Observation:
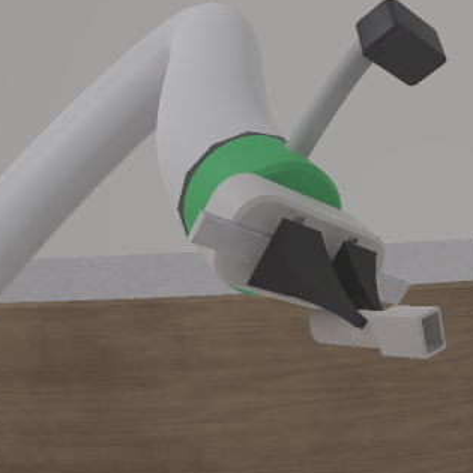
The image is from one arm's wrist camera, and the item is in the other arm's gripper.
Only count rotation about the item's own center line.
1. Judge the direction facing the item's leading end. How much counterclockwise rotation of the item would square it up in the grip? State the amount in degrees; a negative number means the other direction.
-27
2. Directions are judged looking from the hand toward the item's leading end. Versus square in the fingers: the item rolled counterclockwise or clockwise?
clockwise
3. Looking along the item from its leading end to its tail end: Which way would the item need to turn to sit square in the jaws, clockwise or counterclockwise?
clockwise
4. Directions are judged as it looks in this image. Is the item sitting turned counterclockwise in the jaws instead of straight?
yes
